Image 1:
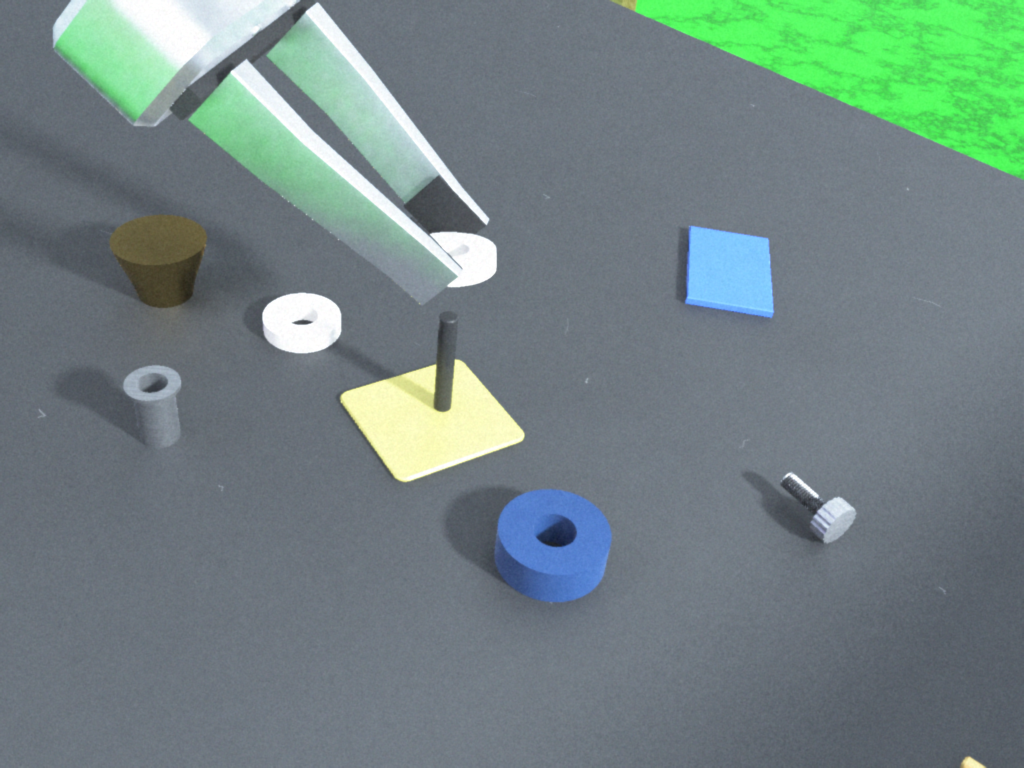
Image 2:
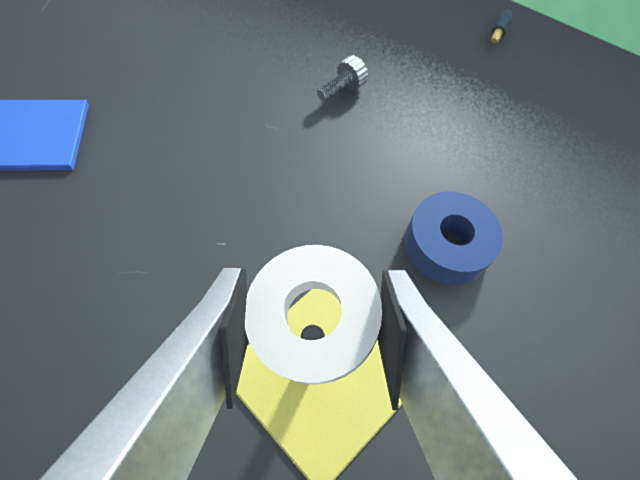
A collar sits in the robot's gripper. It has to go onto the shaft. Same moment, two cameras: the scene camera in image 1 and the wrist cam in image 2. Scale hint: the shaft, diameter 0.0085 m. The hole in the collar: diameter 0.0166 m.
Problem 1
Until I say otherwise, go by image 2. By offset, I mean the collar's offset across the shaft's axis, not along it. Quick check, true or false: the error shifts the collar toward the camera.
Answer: True
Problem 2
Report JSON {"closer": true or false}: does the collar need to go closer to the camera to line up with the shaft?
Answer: {"closer": false}
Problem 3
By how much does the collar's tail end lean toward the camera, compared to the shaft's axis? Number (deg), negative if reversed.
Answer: 7.8
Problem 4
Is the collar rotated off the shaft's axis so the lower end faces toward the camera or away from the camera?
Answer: Away
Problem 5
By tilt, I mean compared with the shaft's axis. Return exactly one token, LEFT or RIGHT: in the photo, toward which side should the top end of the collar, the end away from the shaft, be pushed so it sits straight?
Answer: RIGHT
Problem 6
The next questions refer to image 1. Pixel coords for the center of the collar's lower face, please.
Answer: [450, 268]
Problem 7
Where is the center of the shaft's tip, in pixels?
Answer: [448, 316]
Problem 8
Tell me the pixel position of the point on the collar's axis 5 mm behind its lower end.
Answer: [450, 257]
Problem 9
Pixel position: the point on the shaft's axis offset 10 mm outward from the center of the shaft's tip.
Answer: [450, 297]
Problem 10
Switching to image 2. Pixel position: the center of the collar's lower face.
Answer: [315, 316]
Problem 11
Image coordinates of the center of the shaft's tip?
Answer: [312, 336]
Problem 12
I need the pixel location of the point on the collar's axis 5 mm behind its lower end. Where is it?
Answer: [313, 312]
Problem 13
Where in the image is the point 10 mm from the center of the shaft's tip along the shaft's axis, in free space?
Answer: [314, 327]
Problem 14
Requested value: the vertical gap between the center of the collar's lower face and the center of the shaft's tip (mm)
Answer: 24.6 mm
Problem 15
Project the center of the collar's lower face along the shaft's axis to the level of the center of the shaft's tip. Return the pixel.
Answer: [311, 338]
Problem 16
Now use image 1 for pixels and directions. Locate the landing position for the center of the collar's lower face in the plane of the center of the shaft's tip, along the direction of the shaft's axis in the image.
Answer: [447, 315]
